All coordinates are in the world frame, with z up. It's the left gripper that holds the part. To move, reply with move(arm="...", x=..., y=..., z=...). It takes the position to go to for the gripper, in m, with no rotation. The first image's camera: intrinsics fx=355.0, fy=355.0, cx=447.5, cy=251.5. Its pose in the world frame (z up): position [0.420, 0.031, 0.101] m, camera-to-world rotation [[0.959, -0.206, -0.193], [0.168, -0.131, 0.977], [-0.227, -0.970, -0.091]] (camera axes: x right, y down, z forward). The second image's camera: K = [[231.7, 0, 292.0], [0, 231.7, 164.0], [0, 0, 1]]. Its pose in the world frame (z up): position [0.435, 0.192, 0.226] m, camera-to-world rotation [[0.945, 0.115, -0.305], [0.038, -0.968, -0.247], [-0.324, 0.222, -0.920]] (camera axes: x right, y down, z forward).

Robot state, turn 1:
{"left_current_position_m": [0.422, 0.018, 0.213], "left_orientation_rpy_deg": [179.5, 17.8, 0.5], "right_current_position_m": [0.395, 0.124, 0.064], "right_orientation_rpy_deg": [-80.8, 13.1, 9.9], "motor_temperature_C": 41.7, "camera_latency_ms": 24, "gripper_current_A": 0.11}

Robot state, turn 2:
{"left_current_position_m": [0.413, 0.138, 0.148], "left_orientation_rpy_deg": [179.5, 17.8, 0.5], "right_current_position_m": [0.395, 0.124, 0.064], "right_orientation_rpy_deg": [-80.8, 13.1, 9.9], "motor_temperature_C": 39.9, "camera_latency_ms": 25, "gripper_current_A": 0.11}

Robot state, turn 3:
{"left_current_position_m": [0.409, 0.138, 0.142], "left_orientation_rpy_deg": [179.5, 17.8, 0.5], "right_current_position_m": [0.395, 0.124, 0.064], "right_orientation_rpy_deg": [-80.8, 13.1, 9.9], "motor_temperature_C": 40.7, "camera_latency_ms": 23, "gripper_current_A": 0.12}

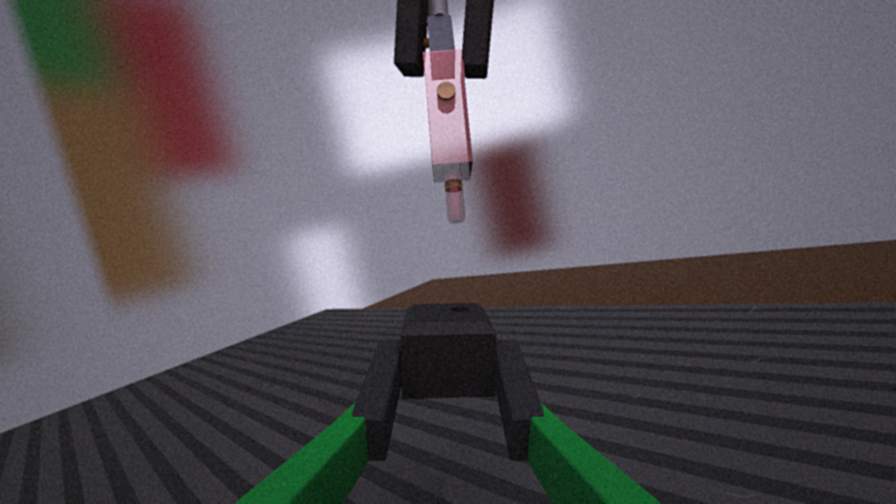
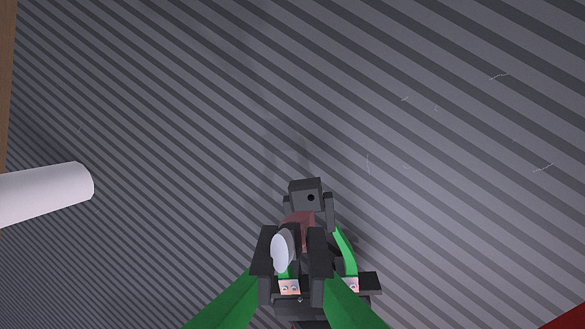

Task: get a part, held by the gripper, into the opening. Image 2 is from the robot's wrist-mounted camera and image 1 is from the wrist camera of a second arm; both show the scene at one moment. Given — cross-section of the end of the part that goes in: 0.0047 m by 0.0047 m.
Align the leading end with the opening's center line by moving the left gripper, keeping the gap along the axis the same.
move(arm="left", x=0.409, y=0.141, z=0.142)
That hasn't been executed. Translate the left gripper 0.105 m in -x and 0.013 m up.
move(arm="left", x=0.304, y=0.138, z=0.155)
